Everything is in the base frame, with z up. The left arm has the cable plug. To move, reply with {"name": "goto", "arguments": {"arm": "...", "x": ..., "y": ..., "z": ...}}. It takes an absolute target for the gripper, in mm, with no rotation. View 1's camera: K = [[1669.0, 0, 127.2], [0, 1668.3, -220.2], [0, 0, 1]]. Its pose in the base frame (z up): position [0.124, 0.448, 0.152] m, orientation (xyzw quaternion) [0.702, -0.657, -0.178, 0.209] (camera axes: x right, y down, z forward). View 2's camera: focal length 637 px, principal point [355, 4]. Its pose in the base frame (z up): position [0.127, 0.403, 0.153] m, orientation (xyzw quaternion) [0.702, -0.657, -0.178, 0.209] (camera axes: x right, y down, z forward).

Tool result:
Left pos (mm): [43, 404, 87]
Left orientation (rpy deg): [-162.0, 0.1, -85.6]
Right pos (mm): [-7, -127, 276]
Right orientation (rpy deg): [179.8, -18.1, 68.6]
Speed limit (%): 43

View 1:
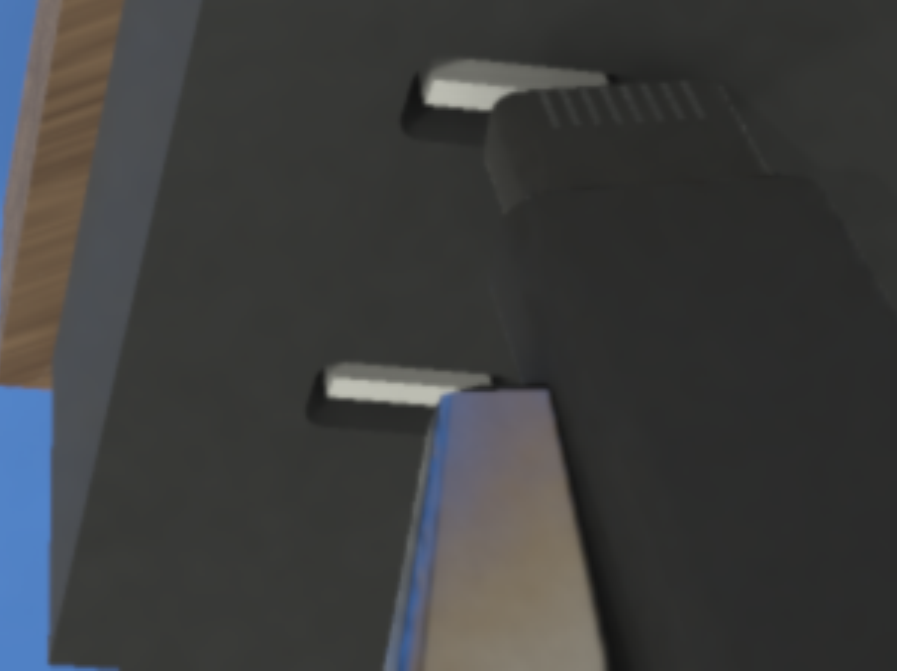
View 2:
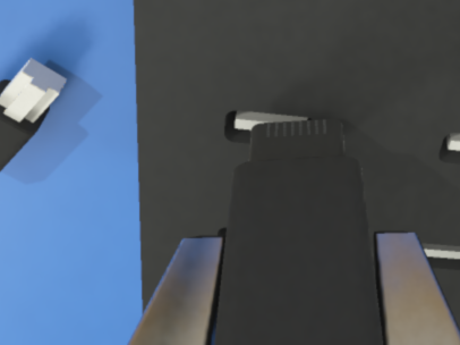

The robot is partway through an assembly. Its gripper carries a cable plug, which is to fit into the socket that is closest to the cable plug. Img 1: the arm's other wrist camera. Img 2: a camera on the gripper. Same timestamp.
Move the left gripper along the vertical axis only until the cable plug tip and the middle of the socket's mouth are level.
{"name": "goto", "arguments": {"arm": "left", "x": 43, "y": 404, "z": 85}}
